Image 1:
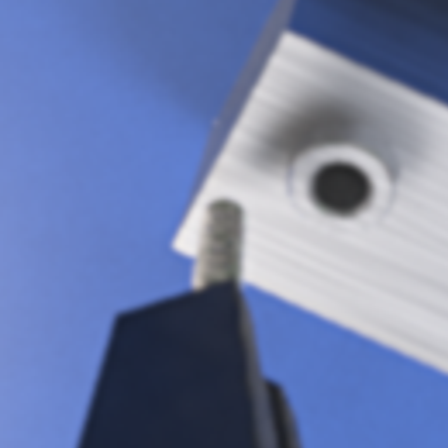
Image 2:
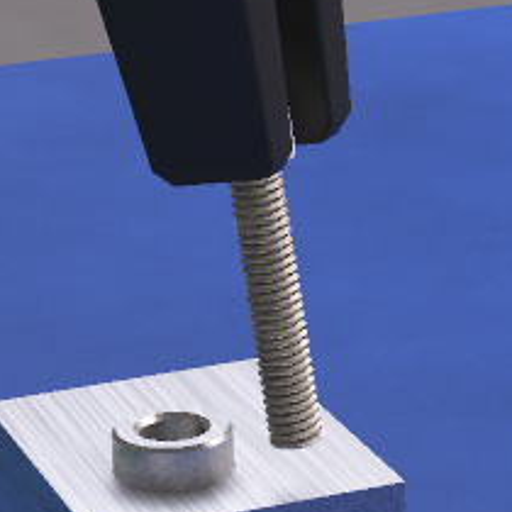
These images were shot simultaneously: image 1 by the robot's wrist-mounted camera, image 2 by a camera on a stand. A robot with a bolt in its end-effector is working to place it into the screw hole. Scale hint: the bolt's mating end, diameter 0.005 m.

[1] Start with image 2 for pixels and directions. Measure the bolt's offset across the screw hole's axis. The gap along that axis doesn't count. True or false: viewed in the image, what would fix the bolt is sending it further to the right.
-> False
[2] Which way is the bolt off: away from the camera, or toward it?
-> toward
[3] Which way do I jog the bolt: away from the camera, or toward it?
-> away
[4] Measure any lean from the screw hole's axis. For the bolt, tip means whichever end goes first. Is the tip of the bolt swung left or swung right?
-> It's swung right.
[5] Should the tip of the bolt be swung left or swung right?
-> It should be swung left.
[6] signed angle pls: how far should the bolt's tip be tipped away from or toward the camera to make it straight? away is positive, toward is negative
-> +2°
